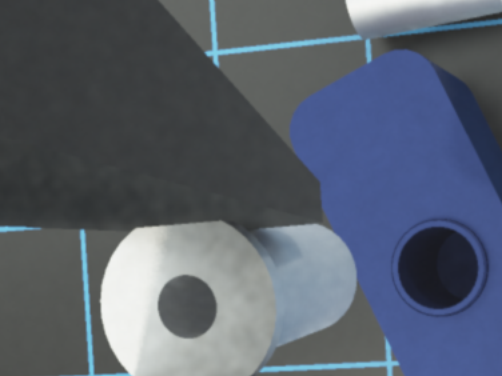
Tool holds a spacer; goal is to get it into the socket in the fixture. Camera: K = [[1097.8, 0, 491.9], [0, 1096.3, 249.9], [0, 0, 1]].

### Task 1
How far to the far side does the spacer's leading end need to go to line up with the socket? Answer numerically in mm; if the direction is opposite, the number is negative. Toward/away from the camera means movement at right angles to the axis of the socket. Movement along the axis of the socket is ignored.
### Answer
-4
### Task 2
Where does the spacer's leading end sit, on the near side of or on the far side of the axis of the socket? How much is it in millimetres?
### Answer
Far side, 4 mm
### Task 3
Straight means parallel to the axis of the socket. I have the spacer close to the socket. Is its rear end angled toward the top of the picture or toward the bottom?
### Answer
Bottom
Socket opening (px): (437, 267)
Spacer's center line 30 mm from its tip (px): (187, 306)
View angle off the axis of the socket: 14.5°
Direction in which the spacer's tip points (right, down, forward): [0.21, -0.07, 0.98]
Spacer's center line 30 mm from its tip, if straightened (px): (188, 288)
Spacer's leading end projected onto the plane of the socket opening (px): (412, 267)
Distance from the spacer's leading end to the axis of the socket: 4 mm
